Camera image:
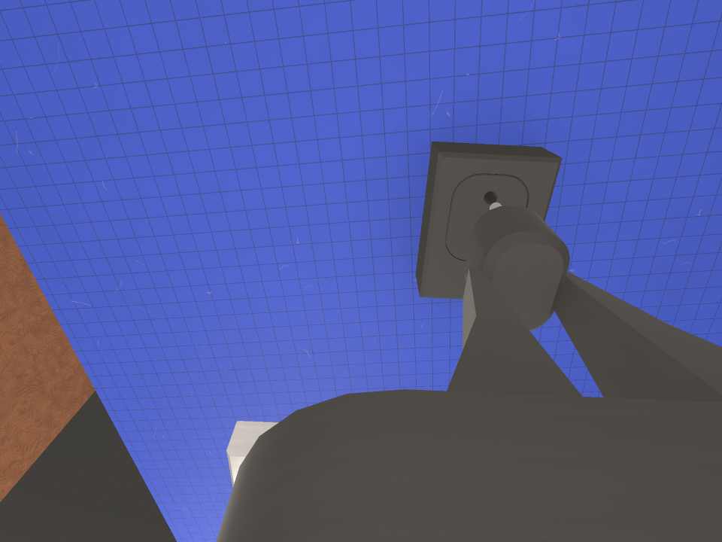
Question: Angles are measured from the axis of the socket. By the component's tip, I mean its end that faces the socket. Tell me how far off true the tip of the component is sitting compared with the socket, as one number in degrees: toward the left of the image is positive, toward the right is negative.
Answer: -2°

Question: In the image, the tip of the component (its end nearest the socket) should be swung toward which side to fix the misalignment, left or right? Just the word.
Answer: left

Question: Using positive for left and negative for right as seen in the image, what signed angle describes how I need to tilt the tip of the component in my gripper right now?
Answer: 2°

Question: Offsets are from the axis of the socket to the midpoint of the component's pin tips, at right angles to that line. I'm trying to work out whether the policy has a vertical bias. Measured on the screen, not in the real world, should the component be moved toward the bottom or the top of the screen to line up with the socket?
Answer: Top

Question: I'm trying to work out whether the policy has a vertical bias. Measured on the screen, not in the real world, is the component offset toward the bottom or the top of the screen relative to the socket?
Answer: Bottom
